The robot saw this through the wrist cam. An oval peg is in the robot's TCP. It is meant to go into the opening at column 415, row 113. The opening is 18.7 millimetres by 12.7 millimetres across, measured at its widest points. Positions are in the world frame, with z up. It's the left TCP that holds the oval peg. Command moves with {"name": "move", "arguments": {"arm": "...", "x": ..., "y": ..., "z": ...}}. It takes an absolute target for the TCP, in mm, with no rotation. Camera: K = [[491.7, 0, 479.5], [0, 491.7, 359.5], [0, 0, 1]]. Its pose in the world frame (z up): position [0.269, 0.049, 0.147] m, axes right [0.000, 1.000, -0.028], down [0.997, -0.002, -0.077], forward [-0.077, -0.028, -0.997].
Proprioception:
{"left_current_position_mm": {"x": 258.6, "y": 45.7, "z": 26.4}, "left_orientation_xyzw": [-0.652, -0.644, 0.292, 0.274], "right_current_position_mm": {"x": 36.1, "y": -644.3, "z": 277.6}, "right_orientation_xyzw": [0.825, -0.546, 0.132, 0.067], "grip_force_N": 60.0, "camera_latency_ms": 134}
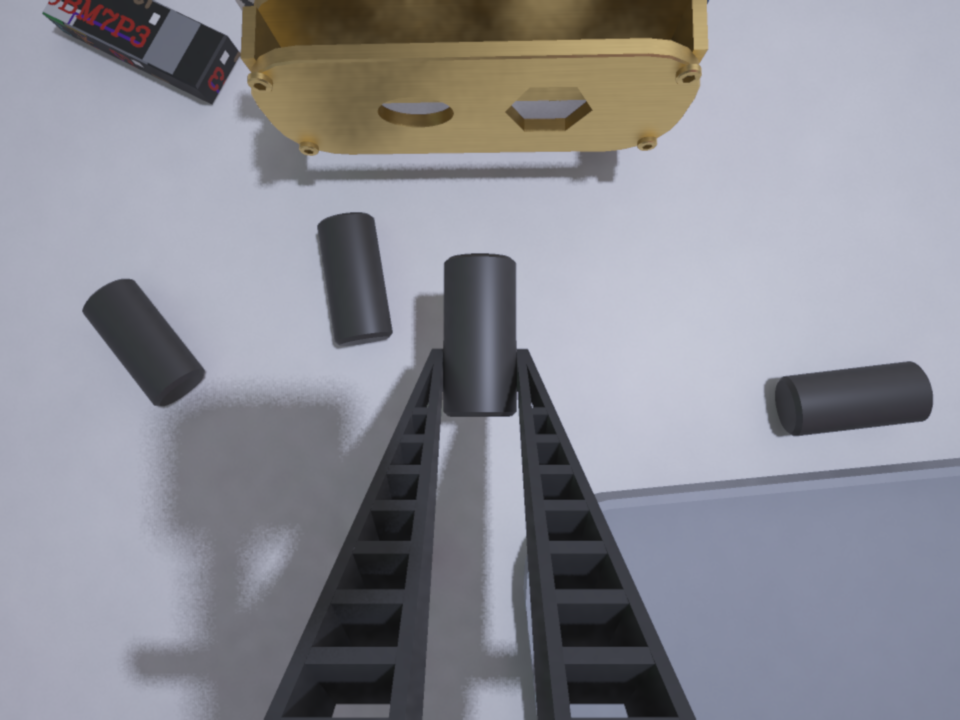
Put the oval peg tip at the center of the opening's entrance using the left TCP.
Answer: {"name": "move", "arguments": {"arm": "left", "x": 223.1, "y": 30.1, "z": 29.4}}
